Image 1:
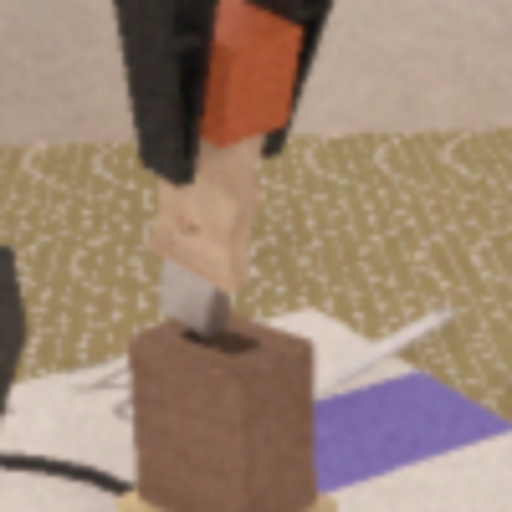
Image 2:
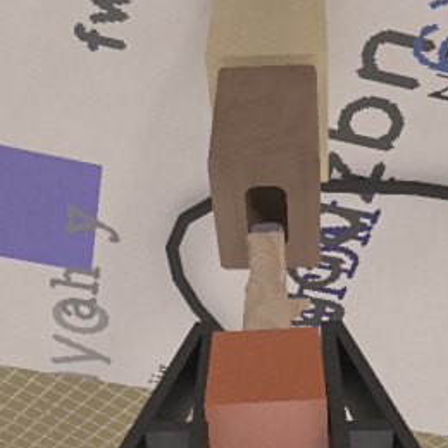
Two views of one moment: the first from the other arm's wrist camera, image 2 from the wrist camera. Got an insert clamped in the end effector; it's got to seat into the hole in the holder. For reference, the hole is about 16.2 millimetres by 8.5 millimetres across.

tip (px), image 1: (193, 317)
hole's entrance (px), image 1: (220, 339)
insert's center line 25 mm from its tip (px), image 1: (205, 203)
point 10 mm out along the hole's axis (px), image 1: (218, 290)
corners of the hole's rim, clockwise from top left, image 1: (174, 335), (206, 322), (266, 342), (235, 357)
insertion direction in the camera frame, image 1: [0.00, 0.94, 0.35]
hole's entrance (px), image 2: (267, 217)
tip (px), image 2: (268, 252)
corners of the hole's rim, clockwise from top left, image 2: (243, 186), (286, 185), (289, 246), (249, 247)
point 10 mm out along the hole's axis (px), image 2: (266, 250)
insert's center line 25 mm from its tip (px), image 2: (269, 317)
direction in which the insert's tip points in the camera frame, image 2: [-0.01, -0.56, 0.83]
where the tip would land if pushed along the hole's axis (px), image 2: (269, 243)
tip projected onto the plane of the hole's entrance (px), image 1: (193, 330)
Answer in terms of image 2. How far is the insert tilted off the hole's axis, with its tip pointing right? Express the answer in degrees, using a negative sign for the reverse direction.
-1
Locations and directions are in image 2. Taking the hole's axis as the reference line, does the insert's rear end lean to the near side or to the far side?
near side
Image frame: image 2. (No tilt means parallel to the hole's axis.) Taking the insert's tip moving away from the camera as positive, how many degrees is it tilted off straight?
13°
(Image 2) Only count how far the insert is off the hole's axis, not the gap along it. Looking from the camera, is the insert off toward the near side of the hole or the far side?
Far side
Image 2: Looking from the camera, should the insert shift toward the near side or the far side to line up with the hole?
Near side
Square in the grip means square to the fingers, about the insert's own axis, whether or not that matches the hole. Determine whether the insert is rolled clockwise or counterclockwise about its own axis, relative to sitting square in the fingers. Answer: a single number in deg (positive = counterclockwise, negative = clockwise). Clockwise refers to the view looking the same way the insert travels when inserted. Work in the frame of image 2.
4
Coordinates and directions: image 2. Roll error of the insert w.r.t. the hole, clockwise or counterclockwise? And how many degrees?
1° counterclockwise
